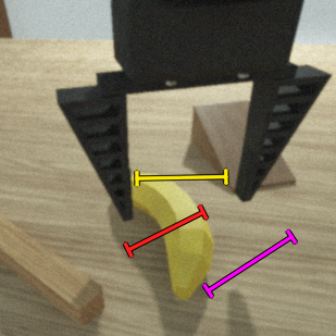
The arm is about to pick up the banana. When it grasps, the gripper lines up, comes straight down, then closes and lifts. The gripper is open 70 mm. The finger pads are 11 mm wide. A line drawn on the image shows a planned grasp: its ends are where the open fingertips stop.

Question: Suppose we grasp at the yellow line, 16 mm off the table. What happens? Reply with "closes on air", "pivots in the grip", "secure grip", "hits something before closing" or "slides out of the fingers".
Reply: hits something before closing
